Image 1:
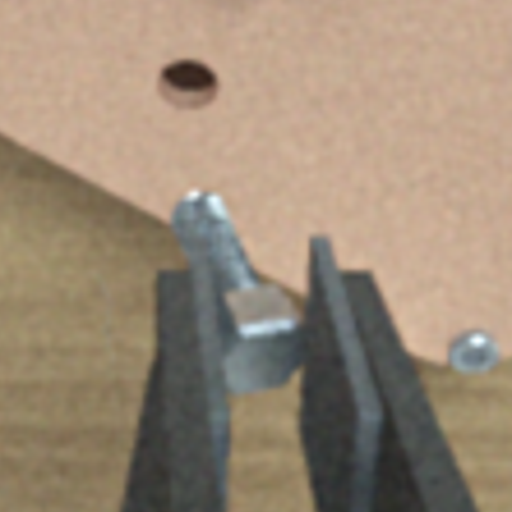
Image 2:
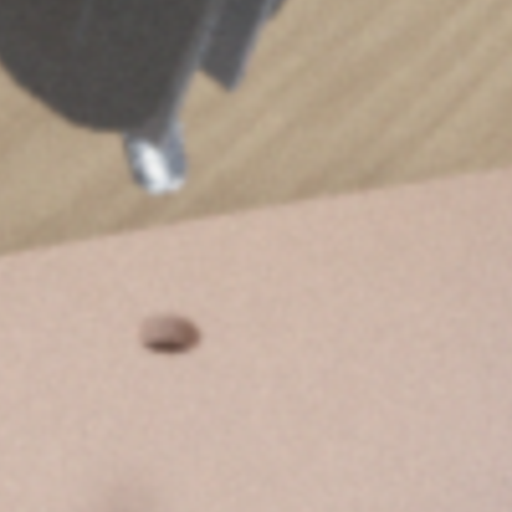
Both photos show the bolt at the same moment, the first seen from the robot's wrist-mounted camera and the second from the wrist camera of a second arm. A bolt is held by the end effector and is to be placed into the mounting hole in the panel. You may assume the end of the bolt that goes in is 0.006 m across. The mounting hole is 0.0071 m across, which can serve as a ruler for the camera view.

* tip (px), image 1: (196, 212)
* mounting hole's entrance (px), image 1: (187, 85)
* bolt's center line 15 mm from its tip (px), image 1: (239, 307)
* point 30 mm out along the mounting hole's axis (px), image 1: (165, 258)
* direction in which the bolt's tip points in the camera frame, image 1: [-0.25, -0.68, 0.69]
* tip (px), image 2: (159, 171)
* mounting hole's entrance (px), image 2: (167, 334)
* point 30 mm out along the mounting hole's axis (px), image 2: (189, 89)
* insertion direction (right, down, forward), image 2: [-0.01, 0.67, 0.74]
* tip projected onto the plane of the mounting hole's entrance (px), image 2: (145, 340)
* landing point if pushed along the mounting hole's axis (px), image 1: (209, 94)
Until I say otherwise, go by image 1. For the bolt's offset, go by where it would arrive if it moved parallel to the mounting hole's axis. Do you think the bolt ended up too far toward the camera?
No
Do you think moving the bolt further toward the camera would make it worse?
No
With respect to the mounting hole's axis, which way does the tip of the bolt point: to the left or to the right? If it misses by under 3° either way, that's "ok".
left
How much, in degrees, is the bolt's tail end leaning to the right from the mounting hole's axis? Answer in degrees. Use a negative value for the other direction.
+20.5
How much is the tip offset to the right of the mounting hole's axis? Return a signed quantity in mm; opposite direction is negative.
+2.6
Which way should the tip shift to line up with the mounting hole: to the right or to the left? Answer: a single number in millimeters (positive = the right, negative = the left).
-2.6
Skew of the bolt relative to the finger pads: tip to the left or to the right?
left
